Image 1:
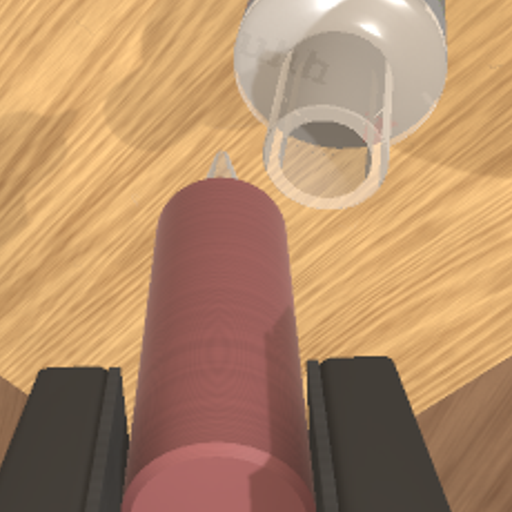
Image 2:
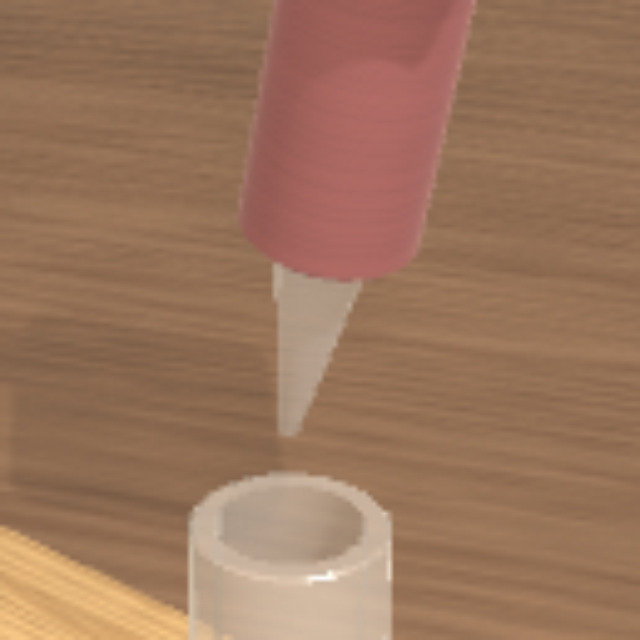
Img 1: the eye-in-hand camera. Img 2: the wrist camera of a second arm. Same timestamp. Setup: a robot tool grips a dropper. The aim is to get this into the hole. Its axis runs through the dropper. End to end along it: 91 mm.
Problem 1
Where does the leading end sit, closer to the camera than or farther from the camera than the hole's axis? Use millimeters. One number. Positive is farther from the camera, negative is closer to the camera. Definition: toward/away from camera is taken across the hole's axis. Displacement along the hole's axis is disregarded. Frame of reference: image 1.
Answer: +3
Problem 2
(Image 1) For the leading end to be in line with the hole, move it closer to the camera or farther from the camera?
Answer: Closer
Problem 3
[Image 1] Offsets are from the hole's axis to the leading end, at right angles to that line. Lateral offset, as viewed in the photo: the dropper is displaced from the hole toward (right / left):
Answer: Left
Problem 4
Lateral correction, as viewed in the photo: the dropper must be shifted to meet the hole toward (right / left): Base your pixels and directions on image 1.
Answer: Right
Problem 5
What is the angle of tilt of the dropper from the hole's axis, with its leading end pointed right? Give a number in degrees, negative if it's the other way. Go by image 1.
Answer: -8
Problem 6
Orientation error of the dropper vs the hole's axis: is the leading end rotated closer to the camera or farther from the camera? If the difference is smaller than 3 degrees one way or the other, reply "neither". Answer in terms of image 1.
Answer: Farther
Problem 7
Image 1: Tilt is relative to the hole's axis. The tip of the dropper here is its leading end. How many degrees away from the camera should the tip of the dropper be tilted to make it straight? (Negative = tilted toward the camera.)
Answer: -10°
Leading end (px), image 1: (221, 156)
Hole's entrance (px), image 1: (324, 160)
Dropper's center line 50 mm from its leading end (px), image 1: (220, 306)
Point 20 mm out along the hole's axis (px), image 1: (315, 225)
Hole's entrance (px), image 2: (290, 523)
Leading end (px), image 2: (287, 431)
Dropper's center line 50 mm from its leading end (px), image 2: (360, 69)
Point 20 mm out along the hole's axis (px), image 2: (292, 367)
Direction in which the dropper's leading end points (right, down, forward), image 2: [-0.13, 0.79, 0.60]
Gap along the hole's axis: 1 mm
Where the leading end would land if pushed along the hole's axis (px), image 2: (287, 441)
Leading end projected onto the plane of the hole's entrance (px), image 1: (223, 152)
